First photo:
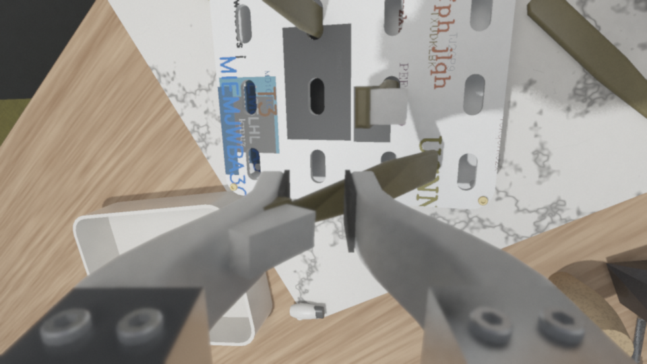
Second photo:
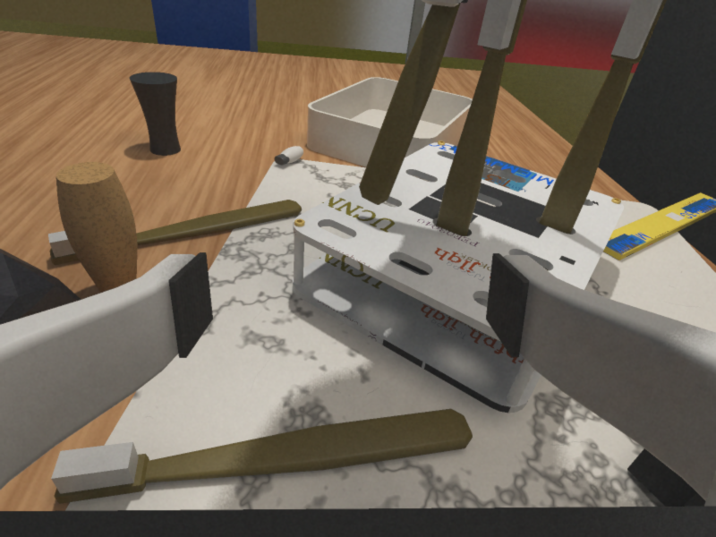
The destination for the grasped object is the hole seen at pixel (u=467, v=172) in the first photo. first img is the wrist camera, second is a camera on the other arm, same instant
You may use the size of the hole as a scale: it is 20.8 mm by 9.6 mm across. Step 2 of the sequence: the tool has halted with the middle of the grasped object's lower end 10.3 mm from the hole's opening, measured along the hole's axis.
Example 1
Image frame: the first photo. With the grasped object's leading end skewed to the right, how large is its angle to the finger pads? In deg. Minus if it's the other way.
36
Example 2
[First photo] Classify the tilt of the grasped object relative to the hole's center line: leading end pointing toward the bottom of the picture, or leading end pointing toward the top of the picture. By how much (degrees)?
down, 3 deg
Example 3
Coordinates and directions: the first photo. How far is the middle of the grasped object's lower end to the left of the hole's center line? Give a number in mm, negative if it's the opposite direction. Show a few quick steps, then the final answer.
Leading end at [434, 164], hole at [467, 172]
Gap along the axis ≈ 10.3 mm
Pushed straight in, it lands at [433, 160]
Its miss has a component of 34.7 px to the left
Scale that way ≈ 1.94 px/mm
Offset = 34.7 / 1.94 = 17.9 mm
Answer: 17.9
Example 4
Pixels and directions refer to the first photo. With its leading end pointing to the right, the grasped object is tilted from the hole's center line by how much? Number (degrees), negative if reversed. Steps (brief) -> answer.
Leading end at [434, 164]
50 mm back along its center line: [393, 179]
If it were straight, that would be at [439, 191]
The difference has a component of 46.7 px to the left
At about 2.58 px/mm, that's 46.7 / 2.58 = 18.1 mm
Its tail end leans asin(18.1 / 50) = 21° that way, so its leading end points to the right
Answer: 21
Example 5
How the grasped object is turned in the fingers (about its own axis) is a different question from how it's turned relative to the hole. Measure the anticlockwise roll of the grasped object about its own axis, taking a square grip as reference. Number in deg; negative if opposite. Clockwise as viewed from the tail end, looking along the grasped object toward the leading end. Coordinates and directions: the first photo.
-2
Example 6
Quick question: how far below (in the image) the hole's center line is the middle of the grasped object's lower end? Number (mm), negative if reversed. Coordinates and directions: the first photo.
-5.4
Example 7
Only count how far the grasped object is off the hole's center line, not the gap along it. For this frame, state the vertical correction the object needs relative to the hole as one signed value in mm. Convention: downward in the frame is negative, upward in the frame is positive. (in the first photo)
-5.4 mm
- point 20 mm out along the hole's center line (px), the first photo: [472, 181]
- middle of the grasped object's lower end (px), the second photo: [370, 200]
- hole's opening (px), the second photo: [336, 228]
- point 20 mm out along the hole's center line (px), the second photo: [339, 190]
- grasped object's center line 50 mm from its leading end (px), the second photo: [410, 96]
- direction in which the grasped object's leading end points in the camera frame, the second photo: [-0.35, 0.88, 0.33]
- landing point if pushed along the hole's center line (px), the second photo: [368, 219]
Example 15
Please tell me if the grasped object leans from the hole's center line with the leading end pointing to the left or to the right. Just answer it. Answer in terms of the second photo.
left
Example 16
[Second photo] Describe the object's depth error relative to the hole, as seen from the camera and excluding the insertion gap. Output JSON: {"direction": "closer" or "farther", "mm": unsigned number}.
{"direction": "farther", "mm": 11.8}
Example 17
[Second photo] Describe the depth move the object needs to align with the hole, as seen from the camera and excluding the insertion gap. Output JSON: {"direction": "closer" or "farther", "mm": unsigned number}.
{"direction": "closer", "mm": 11.8}
